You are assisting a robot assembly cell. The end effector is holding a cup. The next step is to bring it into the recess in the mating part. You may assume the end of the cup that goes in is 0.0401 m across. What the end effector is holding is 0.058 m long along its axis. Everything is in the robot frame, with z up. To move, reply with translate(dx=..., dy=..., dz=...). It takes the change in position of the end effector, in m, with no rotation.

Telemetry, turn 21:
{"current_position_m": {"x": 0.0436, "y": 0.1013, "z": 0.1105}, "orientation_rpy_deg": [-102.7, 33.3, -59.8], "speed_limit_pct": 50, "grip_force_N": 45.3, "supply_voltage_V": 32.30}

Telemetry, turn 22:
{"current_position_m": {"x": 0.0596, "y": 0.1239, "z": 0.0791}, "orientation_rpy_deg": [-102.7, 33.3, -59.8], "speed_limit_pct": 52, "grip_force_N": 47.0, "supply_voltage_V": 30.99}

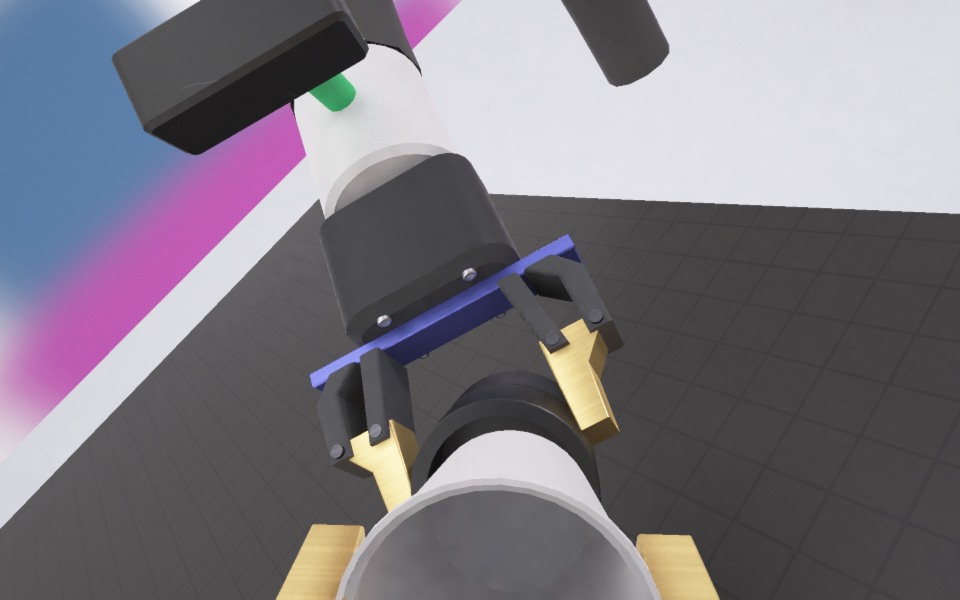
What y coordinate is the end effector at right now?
0.1239

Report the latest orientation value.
[-102.7, 33.3, -59.8]
